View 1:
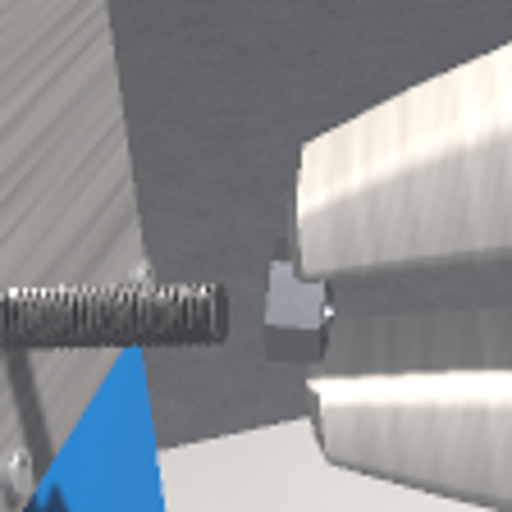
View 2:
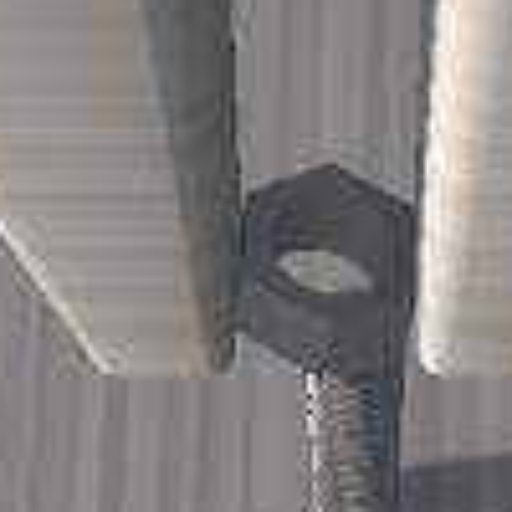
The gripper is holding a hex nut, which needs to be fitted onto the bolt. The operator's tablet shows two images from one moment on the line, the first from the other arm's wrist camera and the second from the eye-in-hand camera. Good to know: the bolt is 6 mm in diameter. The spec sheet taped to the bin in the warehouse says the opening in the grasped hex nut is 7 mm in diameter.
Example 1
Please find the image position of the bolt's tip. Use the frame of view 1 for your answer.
(221, 313)
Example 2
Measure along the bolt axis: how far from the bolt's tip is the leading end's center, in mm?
5 mm
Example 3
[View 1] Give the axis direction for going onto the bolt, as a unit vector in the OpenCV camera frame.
[-0.95, 0.04, 0.30]
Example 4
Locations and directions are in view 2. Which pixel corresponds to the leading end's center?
(318, 300)
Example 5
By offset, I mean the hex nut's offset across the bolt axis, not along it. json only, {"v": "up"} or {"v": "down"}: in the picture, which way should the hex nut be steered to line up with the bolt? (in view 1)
{"v": "down"}
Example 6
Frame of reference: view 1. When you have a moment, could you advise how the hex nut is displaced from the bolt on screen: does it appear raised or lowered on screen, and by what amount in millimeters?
Raised, 1 mm
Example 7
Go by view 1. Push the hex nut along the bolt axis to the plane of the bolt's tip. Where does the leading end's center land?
(214, 299)
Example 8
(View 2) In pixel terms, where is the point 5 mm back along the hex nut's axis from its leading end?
(332, 243)
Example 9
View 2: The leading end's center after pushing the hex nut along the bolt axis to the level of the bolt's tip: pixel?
(318, 353)
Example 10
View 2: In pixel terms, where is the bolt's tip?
(356, 327)
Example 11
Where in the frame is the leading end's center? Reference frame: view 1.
(270, 297)
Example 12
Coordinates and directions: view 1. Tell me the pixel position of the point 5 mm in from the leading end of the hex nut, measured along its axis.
(326, 303)
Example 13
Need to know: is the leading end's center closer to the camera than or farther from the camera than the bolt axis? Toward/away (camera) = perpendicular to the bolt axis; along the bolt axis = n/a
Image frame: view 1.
closer
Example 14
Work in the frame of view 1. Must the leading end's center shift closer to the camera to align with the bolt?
no
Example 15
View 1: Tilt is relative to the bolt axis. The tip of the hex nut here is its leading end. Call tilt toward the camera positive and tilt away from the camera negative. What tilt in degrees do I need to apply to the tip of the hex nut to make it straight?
-6°
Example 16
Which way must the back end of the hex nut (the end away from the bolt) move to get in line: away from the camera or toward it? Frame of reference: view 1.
Toward it
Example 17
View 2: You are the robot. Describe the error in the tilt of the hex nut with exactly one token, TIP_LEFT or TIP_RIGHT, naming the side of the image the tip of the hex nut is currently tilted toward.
TIP_LEFT
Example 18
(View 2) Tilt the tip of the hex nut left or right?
Right
